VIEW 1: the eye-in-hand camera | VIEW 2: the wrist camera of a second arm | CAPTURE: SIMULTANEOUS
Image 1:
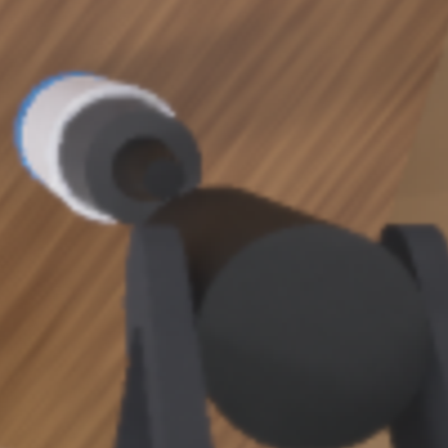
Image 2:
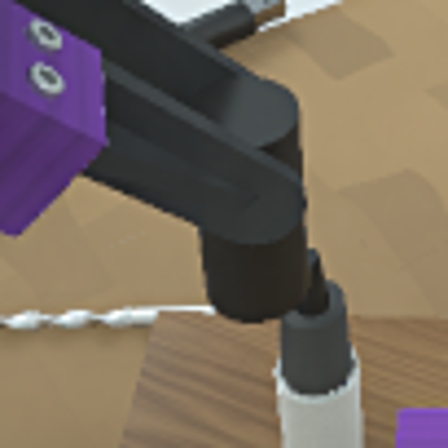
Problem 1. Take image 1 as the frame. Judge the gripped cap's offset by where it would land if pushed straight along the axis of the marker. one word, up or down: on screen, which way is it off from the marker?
down
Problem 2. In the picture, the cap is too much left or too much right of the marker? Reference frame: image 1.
Too much right
